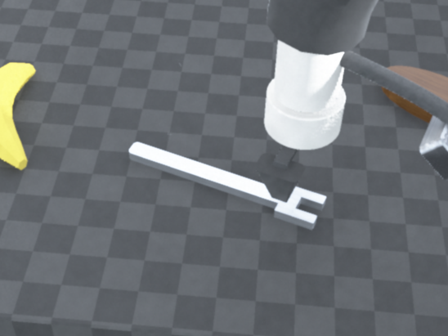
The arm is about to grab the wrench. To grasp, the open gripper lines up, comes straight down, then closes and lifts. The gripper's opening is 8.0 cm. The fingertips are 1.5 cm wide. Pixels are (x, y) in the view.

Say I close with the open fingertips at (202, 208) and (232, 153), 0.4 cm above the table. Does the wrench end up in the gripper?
Yes
